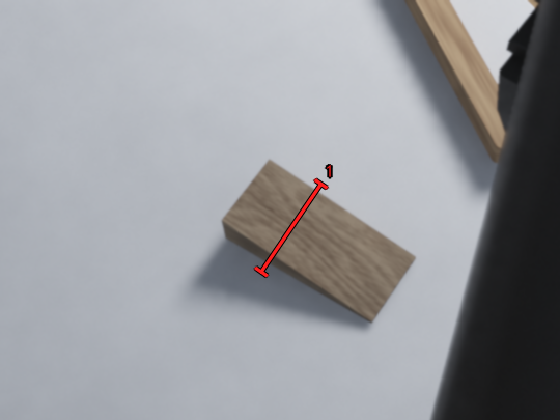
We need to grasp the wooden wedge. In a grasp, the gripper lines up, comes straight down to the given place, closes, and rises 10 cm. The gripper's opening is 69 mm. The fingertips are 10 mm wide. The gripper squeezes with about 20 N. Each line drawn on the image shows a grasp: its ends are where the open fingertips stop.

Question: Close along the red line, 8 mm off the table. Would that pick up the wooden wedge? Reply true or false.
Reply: true
